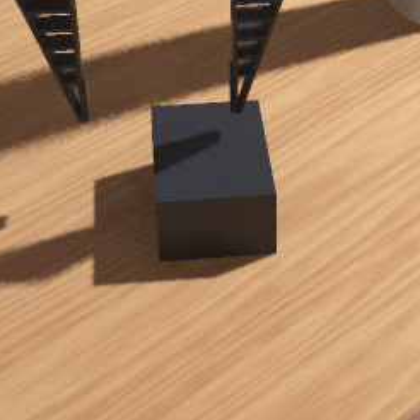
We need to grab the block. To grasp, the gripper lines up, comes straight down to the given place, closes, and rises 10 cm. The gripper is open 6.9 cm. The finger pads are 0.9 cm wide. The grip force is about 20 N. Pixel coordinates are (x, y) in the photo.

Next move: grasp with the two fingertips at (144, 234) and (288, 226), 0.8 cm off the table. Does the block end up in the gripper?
Yes
